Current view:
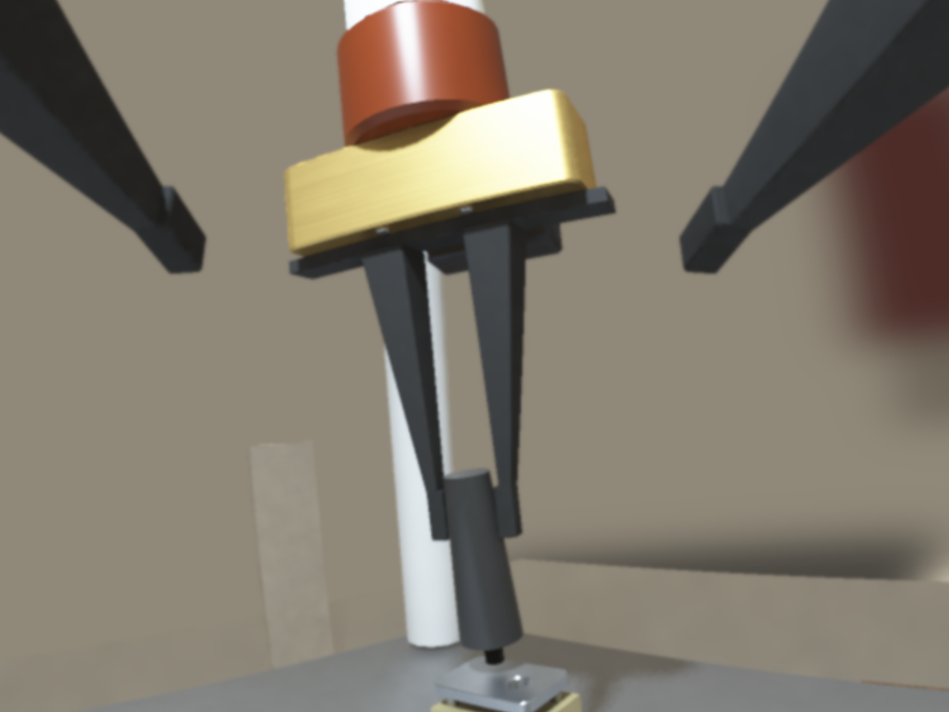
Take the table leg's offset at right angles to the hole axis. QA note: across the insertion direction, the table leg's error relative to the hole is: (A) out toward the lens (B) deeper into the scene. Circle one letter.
B
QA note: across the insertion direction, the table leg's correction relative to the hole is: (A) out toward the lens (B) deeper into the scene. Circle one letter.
A
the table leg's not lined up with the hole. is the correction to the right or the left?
to the right
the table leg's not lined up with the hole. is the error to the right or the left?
to the left
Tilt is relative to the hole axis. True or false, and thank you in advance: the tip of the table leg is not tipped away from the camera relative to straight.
False
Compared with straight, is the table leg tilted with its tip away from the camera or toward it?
It's tilted with its tip away from the camera.
